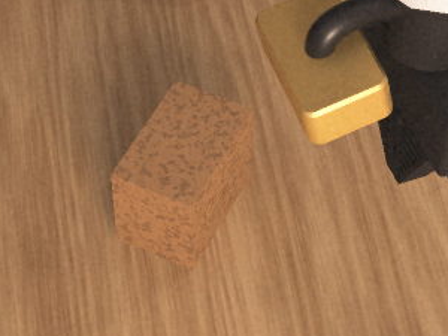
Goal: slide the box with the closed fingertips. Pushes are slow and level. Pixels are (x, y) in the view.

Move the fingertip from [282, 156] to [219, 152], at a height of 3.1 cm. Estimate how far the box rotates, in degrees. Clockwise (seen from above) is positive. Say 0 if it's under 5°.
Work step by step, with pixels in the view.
In the view, it goes mostly left.
The center of mass is at [184, 174].
The push's line passes above the center of mass.
Pushing left, above the center of mass, turns it counterclockwise.
Answer: -23
